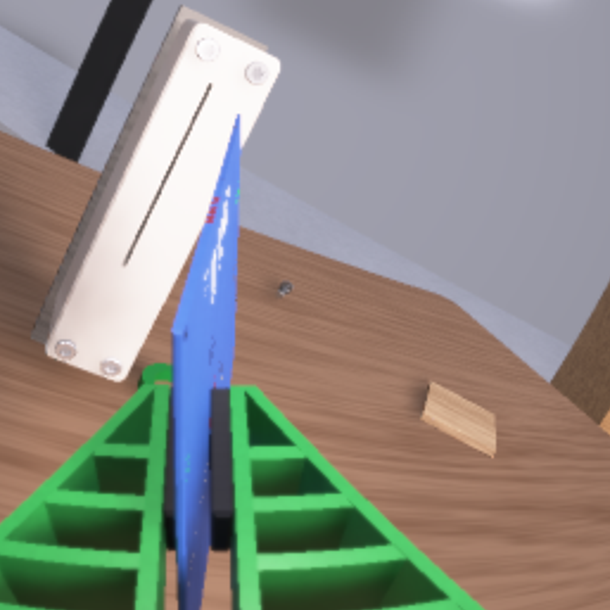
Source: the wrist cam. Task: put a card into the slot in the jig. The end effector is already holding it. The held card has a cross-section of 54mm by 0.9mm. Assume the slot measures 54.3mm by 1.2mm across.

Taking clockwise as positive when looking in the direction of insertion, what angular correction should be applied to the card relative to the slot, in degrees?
25°

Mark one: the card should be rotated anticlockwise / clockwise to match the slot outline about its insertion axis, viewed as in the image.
clockwise

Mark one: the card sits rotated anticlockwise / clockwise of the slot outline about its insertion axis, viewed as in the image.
anticlockwise

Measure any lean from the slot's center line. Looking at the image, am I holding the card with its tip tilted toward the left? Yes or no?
No

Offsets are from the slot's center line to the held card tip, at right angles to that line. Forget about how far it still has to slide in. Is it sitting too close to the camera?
No

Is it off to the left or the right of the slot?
right

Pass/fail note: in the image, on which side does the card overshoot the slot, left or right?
Right

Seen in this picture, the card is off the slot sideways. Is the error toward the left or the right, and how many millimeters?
Toward the right, 11.4 mm
